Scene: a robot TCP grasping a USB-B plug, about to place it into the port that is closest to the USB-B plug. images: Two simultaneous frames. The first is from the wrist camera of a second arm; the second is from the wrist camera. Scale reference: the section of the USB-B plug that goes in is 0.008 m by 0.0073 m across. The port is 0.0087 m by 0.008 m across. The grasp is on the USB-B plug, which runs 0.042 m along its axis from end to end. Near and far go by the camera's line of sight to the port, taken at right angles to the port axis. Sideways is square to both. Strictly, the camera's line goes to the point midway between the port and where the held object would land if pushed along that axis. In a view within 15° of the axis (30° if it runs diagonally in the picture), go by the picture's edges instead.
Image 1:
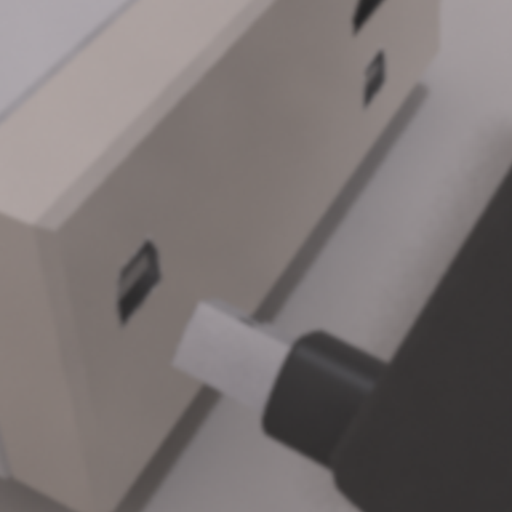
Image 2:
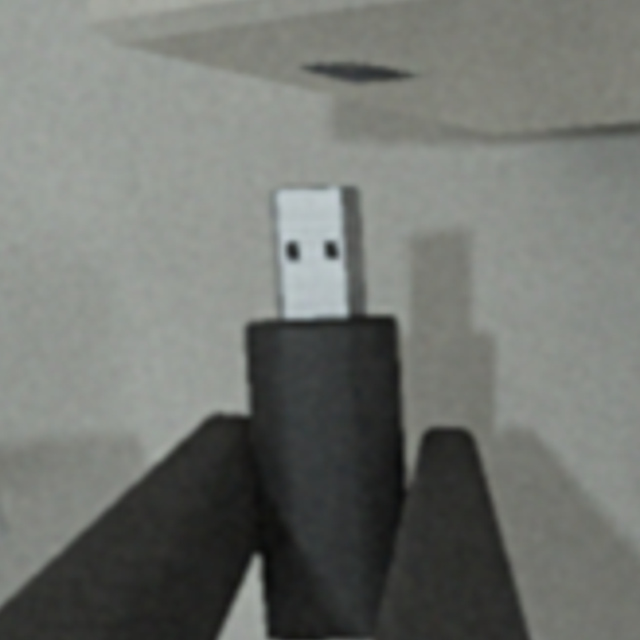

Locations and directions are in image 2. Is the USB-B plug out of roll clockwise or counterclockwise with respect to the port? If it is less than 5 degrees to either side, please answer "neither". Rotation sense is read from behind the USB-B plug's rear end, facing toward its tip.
Clockwise

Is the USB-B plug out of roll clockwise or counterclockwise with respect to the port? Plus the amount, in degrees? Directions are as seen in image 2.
Clockwise, 42.4 degrees

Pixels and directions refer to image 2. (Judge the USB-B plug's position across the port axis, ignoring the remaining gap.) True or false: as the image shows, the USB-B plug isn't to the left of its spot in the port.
False

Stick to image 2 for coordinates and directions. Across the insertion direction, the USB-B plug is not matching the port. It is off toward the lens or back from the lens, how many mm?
Back from the lens, 3 mm.

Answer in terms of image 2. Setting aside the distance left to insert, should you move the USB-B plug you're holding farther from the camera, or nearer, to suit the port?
Nearer

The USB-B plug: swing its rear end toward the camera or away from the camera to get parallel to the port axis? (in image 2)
Toward

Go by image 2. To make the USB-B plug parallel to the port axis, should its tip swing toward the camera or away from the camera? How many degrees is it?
Away, 5.3 degrees

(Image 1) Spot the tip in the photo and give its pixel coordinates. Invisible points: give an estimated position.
(194, 328)

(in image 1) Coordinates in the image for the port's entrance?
(138, 279)

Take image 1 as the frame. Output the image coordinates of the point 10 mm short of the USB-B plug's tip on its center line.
(273, 370)

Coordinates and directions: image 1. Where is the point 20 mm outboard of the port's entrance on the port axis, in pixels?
(287, 338)

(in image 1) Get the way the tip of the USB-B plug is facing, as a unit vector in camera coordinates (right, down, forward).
[-0.86, -0.33, 0.39]

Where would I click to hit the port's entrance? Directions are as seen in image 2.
(356, 71)

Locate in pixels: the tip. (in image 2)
(313, 188)

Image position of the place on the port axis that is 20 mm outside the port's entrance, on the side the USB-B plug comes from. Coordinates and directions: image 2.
(343, 291)

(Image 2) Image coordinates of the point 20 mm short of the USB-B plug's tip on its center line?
(326, 403)

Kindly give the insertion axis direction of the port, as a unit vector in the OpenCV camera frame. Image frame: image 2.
[0.06, -1.00, -0.04]

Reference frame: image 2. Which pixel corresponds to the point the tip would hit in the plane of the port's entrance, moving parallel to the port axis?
(319, 73)

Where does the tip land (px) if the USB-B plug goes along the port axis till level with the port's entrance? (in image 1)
(117, 297)

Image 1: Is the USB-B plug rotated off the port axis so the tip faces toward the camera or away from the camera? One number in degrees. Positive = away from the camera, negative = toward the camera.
-7.2
